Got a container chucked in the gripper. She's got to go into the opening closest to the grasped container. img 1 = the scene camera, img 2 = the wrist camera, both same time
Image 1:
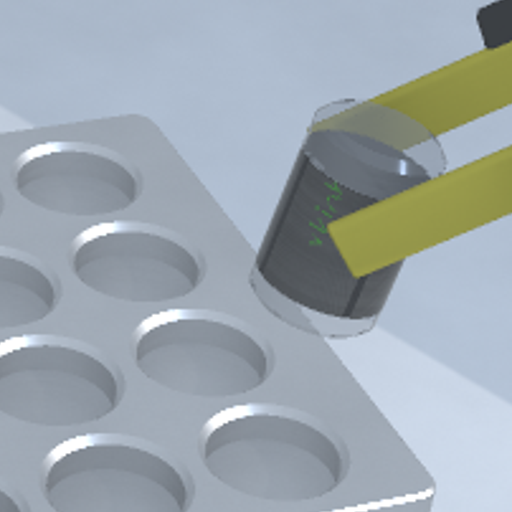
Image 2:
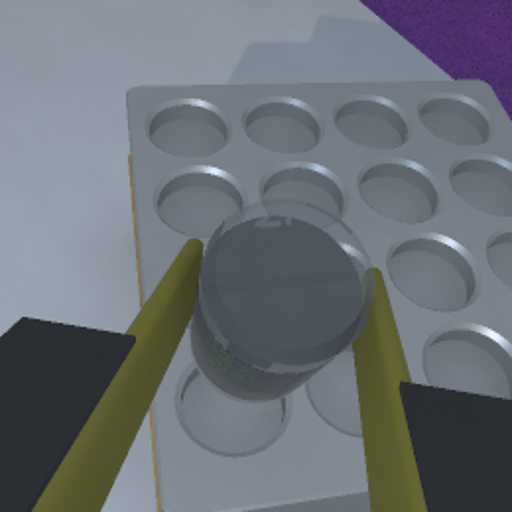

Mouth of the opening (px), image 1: x=274, y=451
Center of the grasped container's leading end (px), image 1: x=309, y=305
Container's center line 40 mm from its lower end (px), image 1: x=383, y=132
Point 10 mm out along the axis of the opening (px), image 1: x=280, y=413
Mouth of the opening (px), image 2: x=234, y=398
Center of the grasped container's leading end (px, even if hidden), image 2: x=252, y=342
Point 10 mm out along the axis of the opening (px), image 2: x=237, y=383
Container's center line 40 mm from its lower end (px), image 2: x=291, y=274
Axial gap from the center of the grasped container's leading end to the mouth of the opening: 37 mm
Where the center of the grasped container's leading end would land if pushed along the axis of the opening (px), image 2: x=238, y=407
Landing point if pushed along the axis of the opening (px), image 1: x=283, y=447
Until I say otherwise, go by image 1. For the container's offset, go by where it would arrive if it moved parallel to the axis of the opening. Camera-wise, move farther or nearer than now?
Nearer
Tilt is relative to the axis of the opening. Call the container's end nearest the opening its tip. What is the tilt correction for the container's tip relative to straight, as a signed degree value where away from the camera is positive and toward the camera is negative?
+8°
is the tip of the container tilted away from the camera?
no
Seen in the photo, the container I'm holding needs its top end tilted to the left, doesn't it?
Yes
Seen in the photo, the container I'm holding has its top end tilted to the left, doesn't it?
No
